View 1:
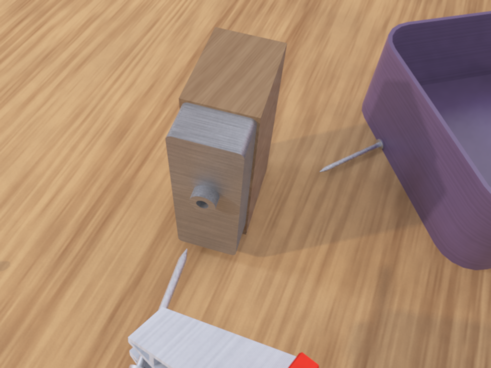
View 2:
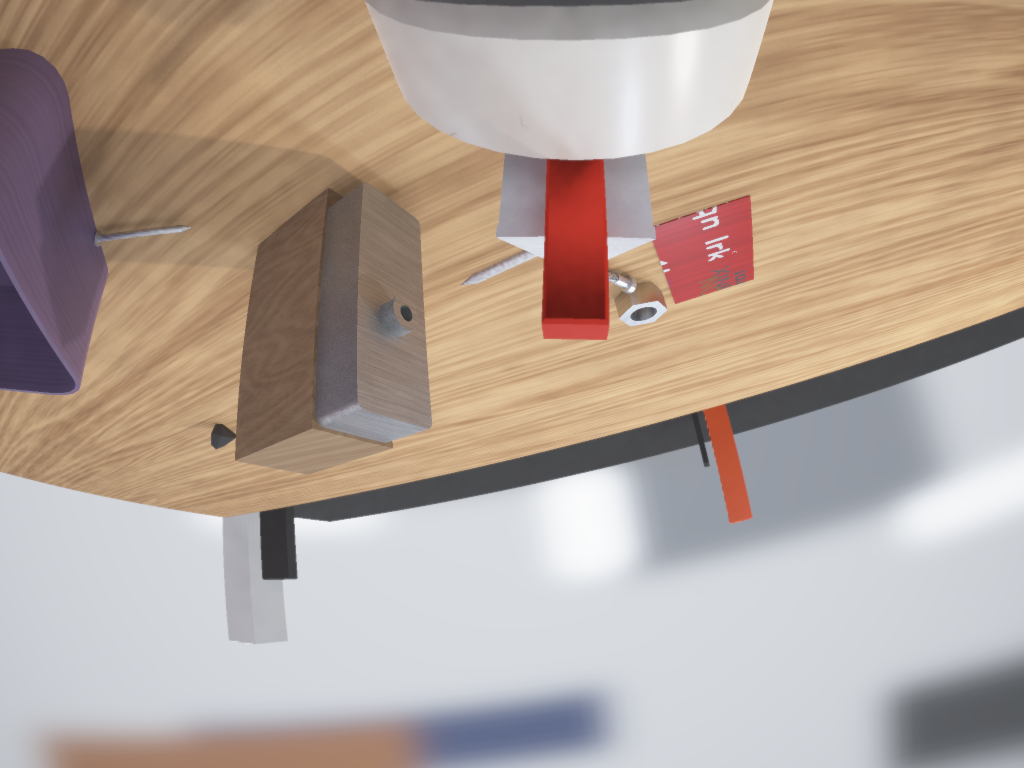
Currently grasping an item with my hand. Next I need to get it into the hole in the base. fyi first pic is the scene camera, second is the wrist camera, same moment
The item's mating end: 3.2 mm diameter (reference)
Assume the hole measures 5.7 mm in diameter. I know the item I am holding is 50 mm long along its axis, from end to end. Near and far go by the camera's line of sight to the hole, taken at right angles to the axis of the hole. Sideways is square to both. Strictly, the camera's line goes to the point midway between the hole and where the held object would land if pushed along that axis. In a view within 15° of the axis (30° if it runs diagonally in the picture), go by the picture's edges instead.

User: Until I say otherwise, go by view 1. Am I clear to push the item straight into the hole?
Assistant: Yes. It's lined up and straight, so guide it straight in.
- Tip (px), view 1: (186, 249)
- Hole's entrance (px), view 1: (202, 204)
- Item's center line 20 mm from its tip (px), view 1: (169, 293)
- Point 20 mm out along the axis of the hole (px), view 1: (186, 243)
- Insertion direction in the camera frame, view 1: [0.27, -0.79, 0.56]
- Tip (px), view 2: (462, 284)
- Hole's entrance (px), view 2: (406, 313)
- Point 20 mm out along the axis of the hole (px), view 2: (456, 287)
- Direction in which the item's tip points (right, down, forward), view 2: [-0.85, 0.30, 0.43]
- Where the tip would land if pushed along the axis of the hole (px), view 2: (404, 313)
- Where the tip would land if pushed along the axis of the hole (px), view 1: (204, 204)
